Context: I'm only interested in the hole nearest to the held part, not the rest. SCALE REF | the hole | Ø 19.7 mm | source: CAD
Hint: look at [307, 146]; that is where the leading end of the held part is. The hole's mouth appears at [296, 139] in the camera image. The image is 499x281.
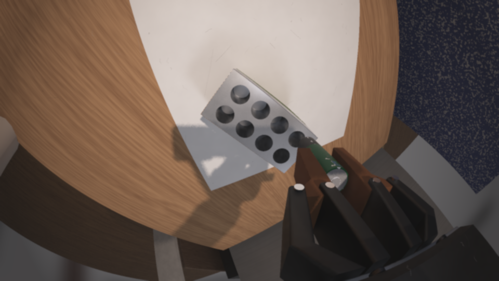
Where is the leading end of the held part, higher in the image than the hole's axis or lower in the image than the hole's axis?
Higher
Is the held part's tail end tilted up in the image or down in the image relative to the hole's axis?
Up
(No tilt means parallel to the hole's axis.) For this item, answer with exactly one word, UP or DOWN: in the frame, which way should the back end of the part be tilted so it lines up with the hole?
DOWN
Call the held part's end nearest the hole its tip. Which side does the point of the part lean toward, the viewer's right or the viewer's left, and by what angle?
The viewer's right, 2°
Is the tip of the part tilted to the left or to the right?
The tip is tilted to the right.
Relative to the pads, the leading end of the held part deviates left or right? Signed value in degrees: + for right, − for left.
2
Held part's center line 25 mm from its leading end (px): [315, 156]
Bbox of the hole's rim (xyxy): [288, 130, 305, 147]
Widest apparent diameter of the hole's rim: 18 px
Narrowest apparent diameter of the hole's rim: 16 px
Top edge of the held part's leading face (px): [307, 136]
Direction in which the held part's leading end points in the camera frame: [0.03, -0.29, 0.96]
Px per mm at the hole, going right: 0.9
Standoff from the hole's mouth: 36 mm
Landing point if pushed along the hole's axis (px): [297, 132]
